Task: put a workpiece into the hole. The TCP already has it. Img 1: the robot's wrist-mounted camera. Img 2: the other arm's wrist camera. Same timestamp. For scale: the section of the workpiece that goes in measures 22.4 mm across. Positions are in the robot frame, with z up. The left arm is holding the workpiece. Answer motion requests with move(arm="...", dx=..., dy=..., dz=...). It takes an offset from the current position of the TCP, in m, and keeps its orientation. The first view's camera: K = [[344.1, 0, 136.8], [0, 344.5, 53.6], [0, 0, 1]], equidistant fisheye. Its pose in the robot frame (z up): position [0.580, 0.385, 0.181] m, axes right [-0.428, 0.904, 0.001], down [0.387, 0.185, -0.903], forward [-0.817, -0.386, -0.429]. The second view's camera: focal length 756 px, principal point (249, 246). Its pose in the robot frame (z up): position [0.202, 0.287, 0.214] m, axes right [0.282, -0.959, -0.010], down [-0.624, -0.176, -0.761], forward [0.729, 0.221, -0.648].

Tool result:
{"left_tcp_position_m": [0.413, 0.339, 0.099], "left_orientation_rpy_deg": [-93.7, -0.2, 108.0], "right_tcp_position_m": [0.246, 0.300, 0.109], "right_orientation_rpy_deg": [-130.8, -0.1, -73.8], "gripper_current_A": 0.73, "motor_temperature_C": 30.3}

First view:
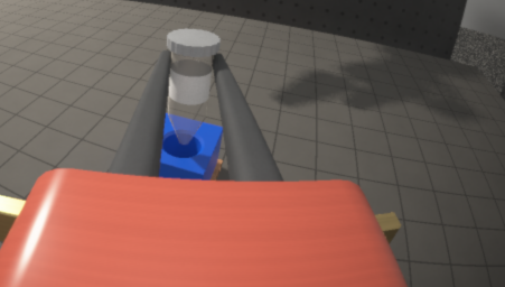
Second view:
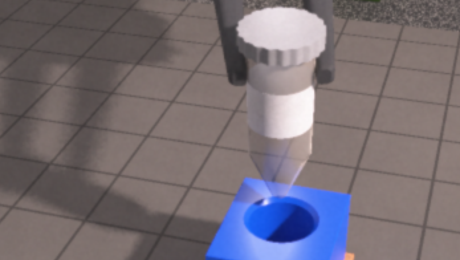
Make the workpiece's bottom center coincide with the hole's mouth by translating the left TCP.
move(arm="left", dx=-0.006, dy=-0.003, dz=-0.007)

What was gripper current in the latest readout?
0.73 A

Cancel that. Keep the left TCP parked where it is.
move(arm="left", dx=0.000, dy=0.000, dz=0.000)
